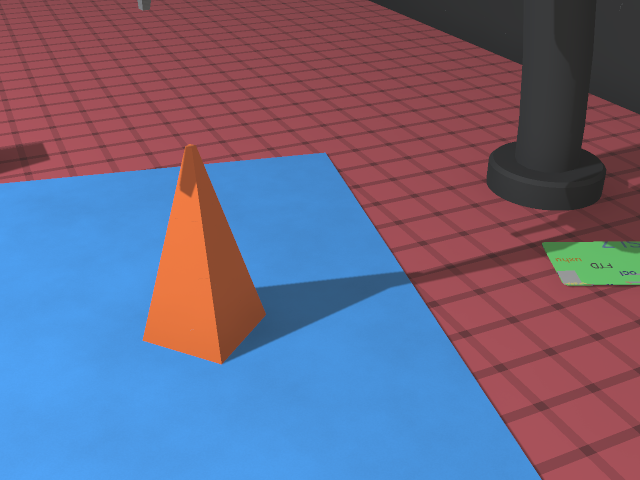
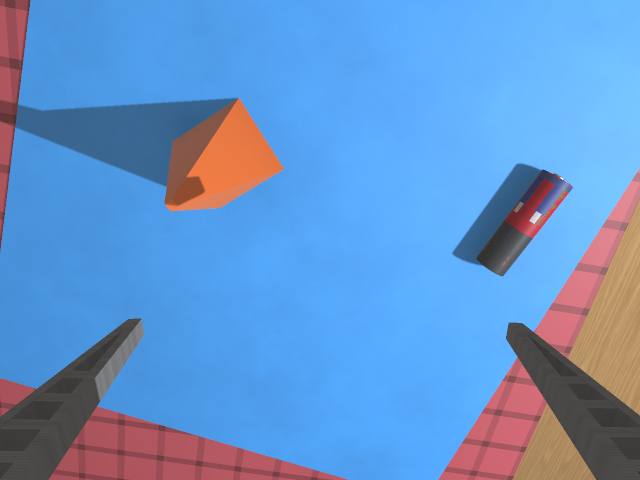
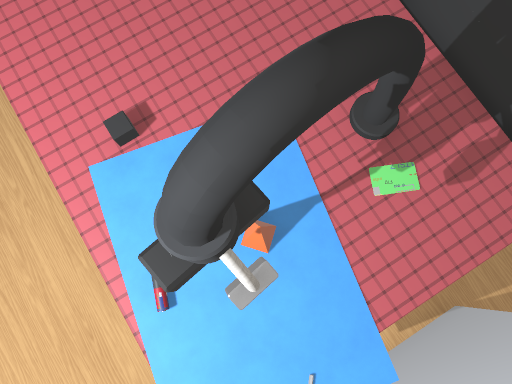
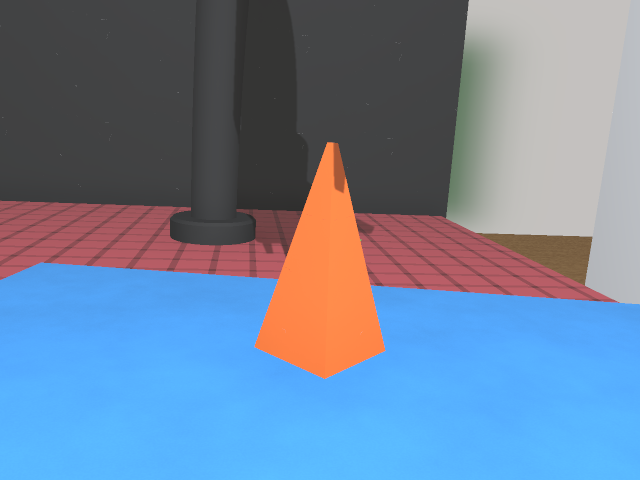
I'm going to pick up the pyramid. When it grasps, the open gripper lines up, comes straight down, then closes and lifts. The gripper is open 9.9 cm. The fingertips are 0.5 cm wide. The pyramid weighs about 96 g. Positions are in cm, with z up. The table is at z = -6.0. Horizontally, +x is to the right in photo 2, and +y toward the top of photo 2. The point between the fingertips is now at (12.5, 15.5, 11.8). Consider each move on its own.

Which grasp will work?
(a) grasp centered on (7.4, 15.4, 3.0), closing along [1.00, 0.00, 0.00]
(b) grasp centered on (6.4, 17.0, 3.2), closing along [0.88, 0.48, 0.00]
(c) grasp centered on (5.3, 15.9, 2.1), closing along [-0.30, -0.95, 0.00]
(b)

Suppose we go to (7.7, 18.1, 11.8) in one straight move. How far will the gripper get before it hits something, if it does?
All the way

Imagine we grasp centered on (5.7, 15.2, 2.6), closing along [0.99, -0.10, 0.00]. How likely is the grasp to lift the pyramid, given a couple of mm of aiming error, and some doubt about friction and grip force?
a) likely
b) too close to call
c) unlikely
c

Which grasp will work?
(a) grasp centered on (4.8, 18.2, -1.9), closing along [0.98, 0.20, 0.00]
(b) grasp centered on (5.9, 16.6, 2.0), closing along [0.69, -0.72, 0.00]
(b)
